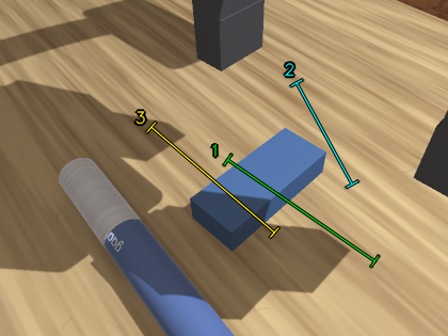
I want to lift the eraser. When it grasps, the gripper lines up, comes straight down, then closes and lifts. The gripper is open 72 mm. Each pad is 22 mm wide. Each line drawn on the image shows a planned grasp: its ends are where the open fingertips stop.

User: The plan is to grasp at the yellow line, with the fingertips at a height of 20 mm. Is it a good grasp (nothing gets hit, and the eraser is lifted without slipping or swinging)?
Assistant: No.
